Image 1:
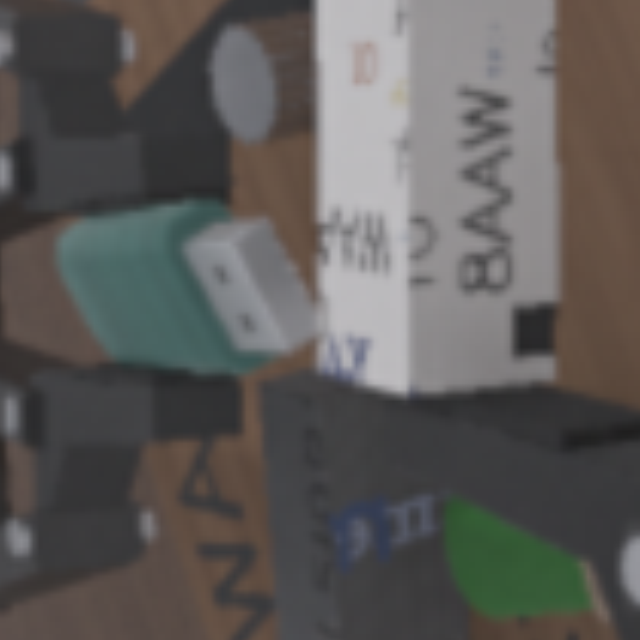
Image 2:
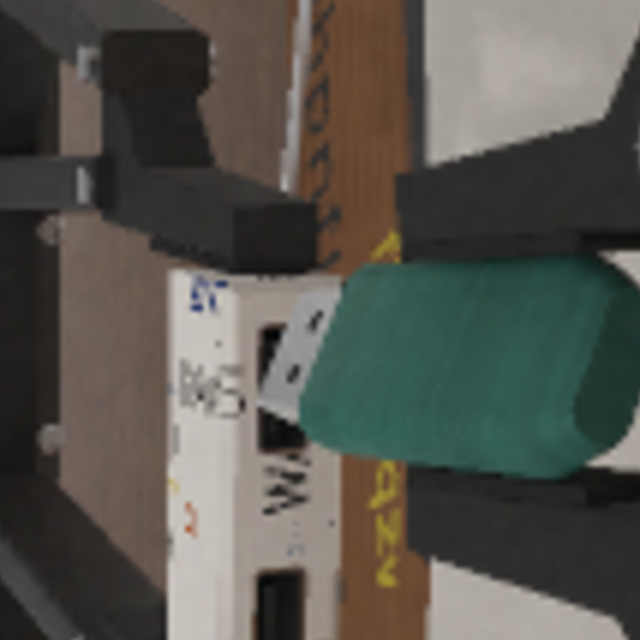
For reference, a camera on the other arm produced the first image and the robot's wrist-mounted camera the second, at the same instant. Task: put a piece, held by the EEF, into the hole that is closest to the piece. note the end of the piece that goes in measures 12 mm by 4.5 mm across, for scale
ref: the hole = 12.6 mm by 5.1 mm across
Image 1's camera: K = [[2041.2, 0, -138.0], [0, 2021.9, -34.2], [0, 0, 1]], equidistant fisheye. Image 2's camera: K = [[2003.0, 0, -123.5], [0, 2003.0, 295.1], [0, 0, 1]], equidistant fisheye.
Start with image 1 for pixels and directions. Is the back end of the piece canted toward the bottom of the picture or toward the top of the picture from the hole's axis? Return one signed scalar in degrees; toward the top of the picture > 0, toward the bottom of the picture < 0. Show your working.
Tip at (277, 285)
50 mm back along its center line: (103, 290)
If it were straight, that would be at (75, 248)
The difference has a component of 37.8 px toward the bottom of the picture
At about 8.7 px/mm, that's 37.8 / 8.7 = 4.3 mm
Its back end leans asin(4.3 / 50) = 5° that way, so its tip points toward the top of the picture
So: -5

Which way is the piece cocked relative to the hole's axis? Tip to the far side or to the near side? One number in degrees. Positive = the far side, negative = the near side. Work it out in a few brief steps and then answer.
Tip at (277, 285)
50 mm back along its center line: (103, 290)
If it were straight, that would be at (75, 248)
The difference has a component of 33.4 px to the far side
At about 8.11 px/mm, that's 33.4 / 8.11 = 4.1 mm
Its back end leans asin(4.1 / 50) = 5° that way, so its tip points to the near side
So: -5

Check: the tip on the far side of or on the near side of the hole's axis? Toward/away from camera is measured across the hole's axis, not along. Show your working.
Image 1: tip at (277, 285), hole at (380, 237)
Image 2: tip at (295, 356), hole at (283, 389)
Let g be the gap along the axis, d the offset away from image 1's camera, and s the offset downward in image 1
s ≈ 5.6 mm
In image 1 it looks 8.7 mm out along the axis: 0.51 g - 0.86 d + 0.03 s = 8.7
In image 2 it looks 0.1 mm out along the axis: 0.42 g + 0.78 d - 0.46 s = 0.1
Solving: g = 11.8 mm, d = -2.9 mm
So: Near side

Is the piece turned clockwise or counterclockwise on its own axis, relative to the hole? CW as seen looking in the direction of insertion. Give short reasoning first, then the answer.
Across its tip, its midline runs from (247, 229) to (307, 341)
Matched to the hole, that would run from (274, 220) to (280, 350)
So it's rolled about 27° clockwise
So: Clockwise

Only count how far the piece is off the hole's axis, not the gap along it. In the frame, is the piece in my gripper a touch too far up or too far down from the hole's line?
down

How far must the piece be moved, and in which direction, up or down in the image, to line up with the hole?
5.6 mm up

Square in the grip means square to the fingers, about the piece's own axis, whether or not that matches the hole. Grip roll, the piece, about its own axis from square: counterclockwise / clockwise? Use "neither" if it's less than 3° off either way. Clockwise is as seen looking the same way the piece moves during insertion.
Clockwise

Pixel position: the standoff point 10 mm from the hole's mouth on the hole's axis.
(325, 230)

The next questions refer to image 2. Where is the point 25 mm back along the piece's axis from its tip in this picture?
(430, 361)

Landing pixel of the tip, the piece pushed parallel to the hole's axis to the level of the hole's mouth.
(248, 342)

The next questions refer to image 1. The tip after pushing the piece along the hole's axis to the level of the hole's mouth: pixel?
(340, 297)

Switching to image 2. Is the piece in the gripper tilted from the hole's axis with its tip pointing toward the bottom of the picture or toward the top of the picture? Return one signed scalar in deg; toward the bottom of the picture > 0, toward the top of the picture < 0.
+7

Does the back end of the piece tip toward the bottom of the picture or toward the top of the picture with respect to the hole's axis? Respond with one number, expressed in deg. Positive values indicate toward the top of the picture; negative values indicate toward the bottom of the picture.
+7
